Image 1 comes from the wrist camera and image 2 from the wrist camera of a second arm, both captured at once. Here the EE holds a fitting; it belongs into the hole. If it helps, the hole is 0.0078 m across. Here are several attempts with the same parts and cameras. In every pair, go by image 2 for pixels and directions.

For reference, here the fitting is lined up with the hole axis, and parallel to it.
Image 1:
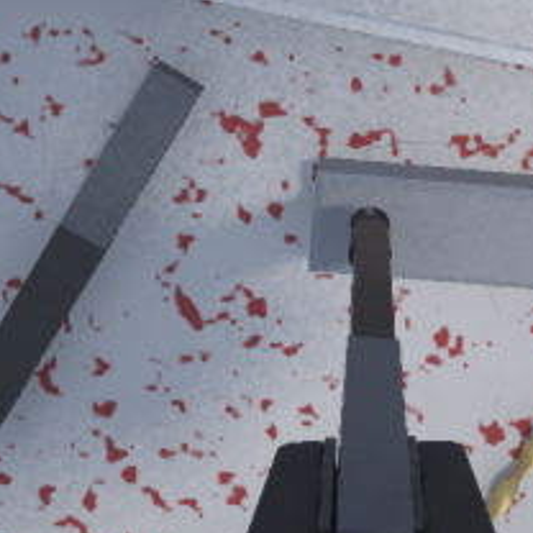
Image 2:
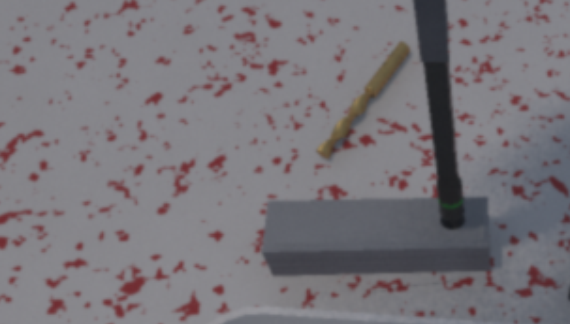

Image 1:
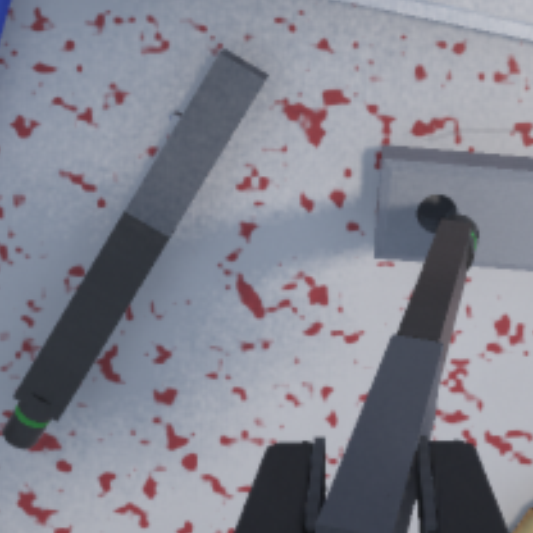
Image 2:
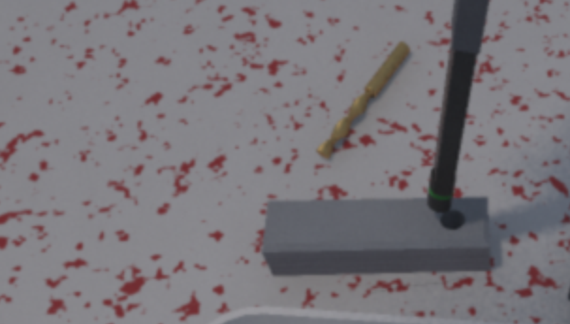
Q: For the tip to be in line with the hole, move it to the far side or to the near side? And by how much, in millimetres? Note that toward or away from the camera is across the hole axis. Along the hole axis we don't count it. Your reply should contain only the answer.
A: 2.0 mm to the near side
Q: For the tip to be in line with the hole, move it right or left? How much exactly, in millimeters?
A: 3.6 mm right
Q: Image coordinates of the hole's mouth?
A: x=452, y=219
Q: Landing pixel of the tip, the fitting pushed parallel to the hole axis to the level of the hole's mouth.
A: x=440, y=215

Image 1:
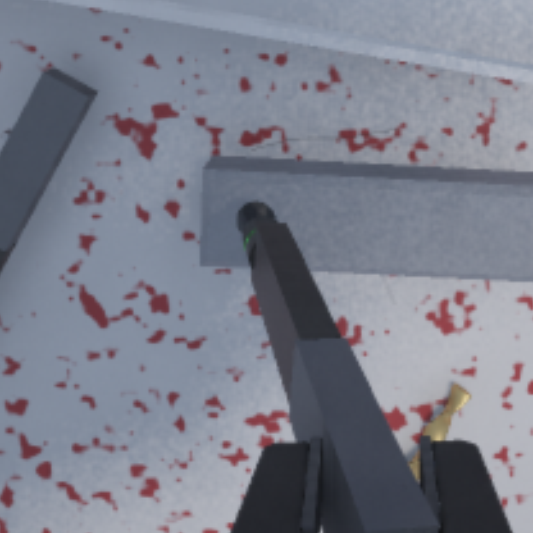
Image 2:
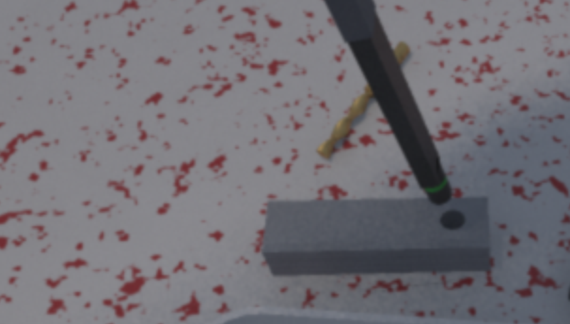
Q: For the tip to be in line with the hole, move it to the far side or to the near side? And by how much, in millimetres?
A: 1.0 mm to the far side
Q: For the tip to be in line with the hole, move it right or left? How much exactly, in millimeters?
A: 2.7 mm right
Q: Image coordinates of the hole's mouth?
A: x=452, y=219
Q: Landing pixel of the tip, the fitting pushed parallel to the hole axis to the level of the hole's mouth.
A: x=444, y=223

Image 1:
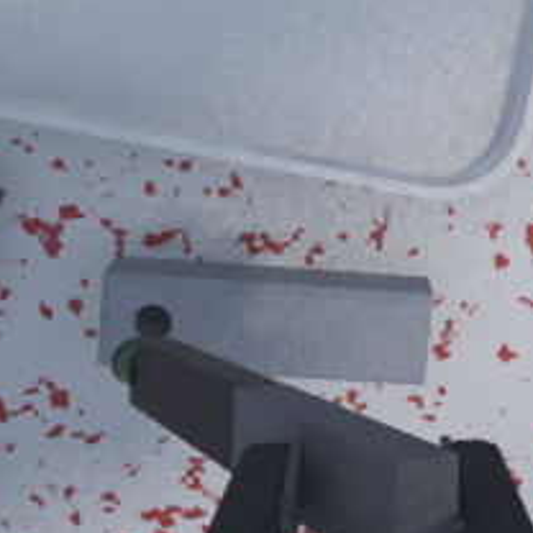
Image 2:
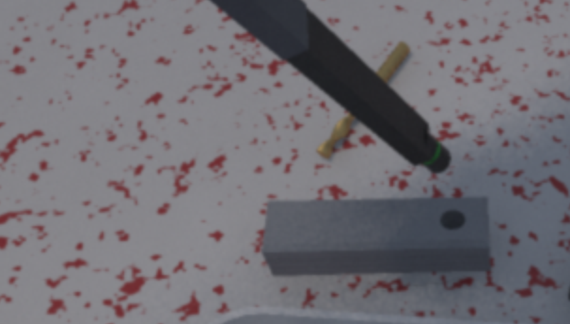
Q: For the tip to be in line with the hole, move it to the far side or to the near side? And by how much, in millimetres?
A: 3.7 mm to the far side
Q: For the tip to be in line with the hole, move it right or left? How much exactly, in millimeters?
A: 1.9 mm right
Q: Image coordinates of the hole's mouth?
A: x=452, y=219
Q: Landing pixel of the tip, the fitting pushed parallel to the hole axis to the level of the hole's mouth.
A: x=447, y=229

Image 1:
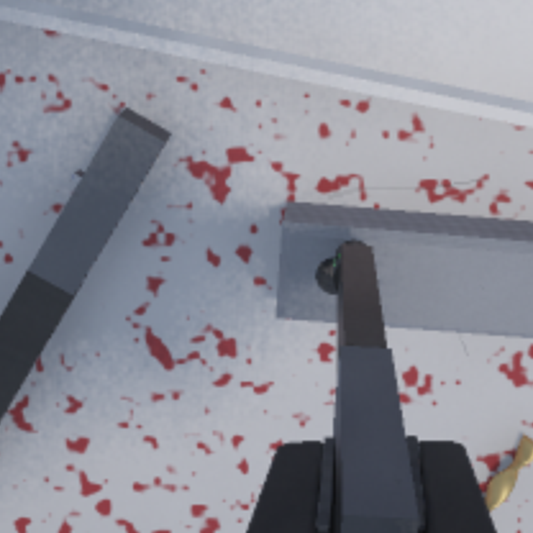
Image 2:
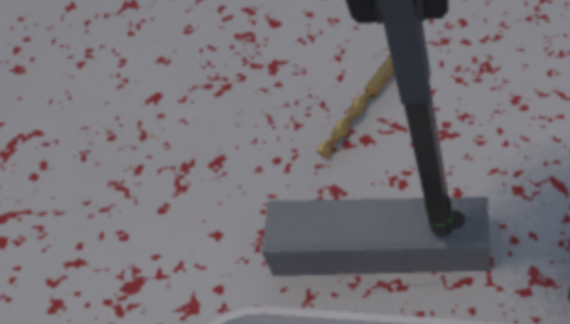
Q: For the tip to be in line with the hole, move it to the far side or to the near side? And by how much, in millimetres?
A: 4.6 mm to the far side
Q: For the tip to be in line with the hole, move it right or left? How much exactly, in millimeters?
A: 3.3 mm right
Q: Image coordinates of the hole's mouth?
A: x=452, y=219
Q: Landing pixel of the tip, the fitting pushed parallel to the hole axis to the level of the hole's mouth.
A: x=443, y=232
